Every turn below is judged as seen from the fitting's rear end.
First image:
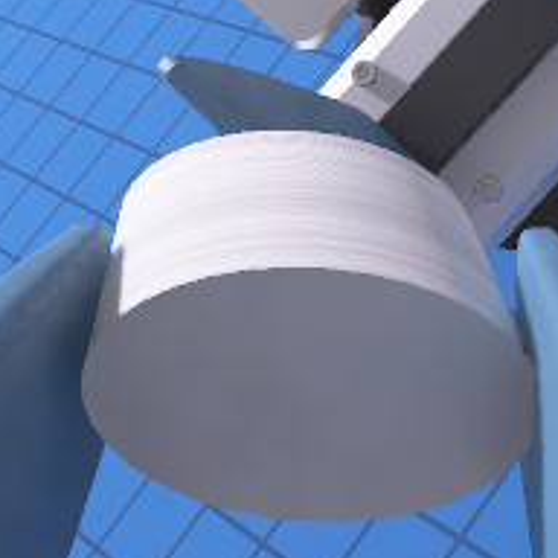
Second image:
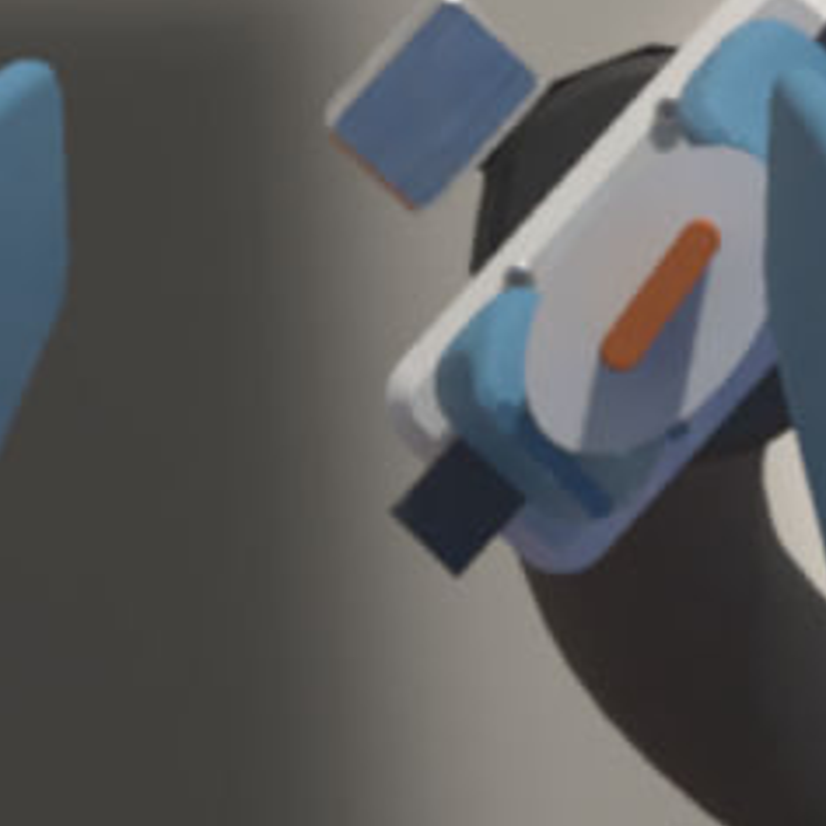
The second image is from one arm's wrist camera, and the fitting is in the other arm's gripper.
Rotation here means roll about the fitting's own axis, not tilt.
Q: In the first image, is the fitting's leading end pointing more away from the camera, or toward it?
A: away
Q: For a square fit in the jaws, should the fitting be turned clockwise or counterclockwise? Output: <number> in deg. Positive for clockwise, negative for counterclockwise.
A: -6
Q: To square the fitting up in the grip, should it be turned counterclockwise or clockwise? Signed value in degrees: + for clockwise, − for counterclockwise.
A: -6
